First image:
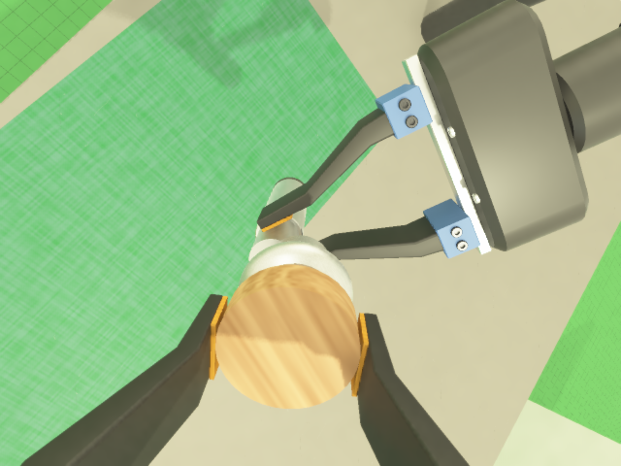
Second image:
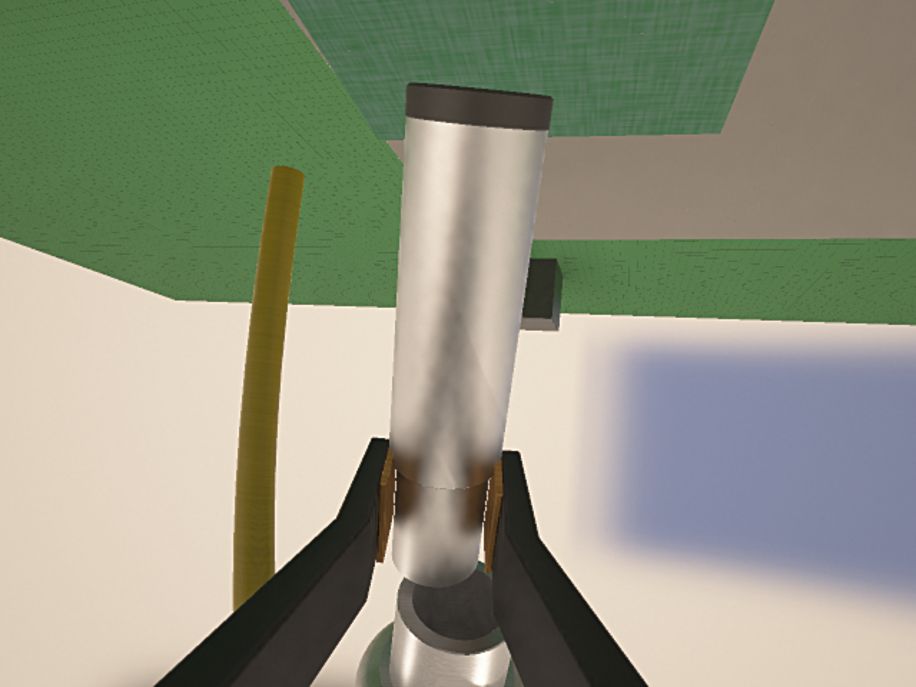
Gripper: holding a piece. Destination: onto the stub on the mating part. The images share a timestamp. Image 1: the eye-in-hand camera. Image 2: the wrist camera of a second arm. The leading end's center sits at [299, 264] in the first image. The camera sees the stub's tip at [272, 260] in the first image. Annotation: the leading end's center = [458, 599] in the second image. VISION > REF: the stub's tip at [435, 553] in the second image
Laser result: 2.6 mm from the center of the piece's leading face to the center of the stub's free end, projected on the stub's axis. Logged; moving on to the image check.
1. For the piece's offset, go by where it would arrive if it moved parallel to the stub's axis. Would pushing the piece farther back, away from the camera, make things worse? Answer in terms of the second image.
No

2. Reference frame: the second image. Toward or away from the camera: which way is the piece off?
Toward the camera

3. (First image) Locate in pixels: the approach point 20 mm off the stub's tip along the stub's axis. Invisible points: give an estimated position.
[266, 280]

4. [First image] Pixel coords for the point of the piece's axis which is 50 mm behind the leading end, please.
[291, 322]

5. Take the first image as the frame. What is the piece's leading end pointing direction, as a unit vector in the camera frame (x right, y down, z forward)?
[0.03, -0.34, 0.94]

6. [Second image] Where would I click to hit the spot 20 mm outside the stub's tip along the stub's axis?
[429, 609]

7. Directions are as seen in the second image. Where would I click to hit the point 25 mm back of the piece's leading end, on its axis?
[447, 671]

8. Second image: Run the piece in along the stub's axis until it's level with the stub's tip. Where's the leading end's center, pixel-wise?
[459, 591]

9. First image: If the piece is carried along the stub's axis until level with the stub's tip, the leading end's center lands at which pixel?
[300, 261]
